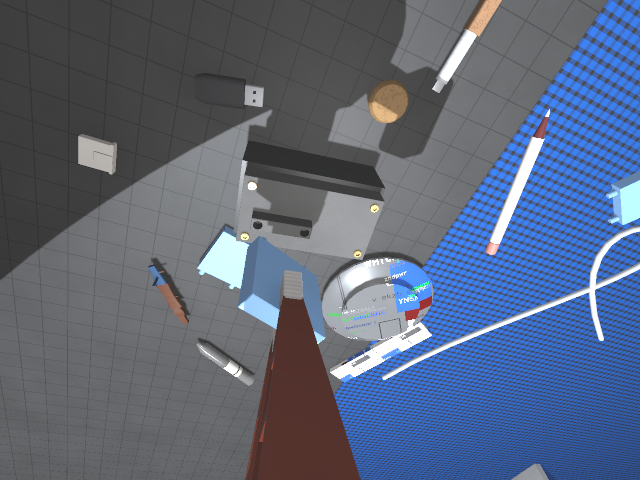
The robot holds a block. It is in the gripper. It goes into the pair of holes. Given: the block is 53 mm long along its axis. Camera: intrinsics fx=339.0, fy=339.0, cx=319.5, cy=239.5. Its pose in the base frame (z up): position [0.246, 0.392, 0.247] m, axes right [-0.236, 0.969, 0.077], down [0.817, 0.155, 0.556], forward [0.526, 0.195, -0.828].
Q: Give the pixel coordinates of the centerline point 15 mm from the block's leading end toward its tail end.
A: (283, 270)
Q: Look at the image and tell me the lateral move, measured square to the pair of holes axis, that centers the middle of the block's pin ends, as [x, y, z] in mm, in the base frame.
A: [-0.8, -1.9, 0.0]
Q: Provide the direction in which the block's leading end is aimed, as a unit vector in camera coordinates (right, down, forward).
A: [-0.09, -0.53, 0.84]
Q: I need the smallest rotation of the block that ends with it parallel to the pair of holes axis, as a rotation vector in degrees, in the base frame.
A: [0, 2, 0]
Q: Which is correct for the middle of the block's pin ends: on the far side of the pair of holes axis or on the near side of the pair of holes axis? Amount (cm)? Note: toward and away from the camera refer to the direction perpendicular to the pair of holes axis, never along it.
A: Far side, 0.11 cm
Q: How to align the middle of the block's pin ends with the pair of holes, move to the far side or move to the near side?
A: Near side
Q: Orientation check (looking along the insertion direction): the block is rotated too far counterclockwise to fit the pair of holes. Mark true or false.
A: False
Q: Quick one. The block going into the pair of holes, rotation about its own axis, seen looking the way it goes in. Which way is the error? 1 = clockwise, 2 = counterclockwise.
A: 1
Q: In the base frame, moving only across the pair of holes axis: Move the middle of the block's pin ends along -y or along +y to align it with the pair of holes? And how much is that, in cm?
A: -y, 0.19 cm
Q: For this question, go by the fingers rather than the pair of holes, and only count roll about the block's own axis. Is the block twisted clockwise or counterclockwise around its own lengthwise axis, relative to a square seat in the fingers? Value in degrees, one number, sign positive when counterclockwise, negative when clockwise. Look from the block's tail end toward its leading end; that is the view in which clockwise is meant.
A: -30.5
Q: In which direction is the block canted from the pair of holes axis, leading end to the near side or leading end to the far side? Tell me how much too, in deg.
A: Far side, 2.0°
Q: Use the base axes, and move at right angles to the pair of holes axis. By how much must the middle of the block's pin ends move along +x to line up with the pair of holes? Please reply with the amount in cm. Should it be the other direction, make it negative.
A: -0.08
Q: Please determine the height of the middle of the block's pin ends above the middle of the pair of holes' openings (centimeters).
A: 2.57 cm
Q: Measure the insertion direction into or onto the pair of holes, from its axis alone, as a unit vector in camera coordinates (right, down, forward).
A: [-0.08, -0.56, 0.83]
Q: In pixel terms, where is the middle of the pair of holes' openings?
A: (281, 229)
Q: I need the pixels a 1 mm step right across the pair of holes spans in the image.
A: 1.6
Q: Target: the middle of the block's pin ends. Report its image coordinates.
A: (283, 254)
